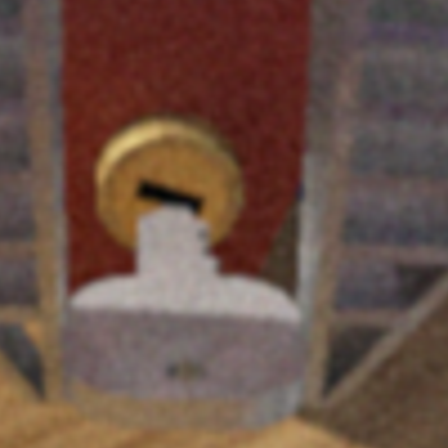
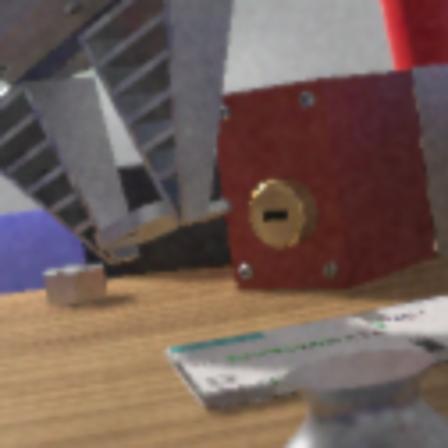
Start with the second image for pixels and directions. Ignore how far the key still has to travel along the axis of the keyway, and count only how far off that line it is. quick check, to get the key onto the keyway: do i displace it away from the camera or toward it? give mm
toward the camera, 1 mm

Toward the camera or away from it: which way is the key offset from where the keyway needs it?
Away

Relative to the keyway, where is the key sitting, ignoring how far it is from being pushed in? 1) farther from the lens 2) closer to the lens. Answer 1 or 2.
1

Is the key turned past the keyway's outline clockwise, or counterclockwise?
counterclockwise

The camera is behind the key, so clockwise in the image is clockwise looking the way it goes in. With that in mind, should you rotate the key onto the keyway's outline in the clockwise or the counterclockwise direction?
Rotate it in the clockwise direction.

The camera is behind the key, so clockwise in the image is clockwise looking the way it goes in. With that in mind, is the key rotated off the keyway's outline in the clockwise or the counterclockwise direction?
It's rotated off in the counterclockwise direction.

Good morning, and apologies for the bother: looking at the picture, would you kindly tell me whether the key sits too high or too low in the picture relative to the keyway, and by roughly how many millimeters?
Too high, by 5 mm

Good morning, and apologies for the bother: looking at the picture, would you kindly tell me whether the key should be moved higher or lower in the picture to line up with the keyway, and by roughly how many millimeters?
Lower, by 5 mm
